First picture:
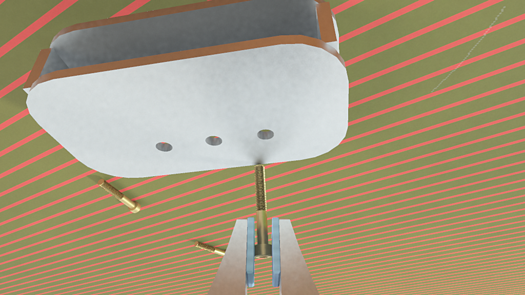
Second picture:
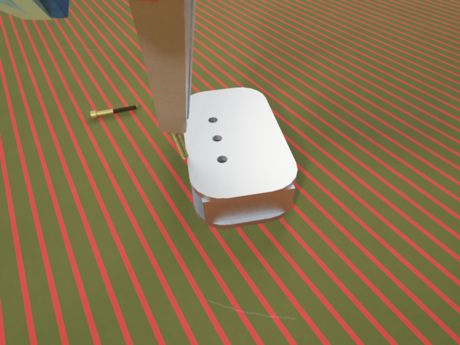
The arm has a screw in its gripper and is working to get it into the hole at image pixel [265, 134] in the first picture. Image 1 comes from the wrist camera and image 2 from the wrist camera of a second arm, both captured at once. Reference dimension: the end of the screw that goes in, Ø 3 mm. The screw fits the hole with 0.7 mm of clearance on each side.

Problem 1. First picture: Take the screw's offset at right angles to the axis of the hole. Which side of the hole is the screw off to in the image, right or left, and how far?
Left, 1.9 mm
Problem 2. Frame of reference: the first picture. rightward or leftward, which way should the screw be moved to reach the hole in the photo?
rightward
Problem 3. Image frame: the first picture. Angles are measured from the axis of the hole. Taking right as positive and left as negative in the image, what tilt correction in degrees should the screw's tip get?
2°
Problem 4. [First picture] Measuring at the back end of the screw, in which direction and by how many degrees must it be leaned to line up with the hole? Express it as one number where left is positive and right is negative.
+2°
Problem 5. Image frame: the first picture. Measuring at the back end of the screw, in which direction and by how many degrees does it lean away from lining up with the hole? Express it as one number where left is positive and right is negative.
-2°
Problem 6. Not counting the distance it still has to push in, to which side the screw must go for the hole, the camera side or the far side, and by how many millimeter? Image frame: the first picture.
To the camera side, 14.9 mm.
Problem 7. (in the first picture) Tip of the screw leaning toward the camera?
Yes
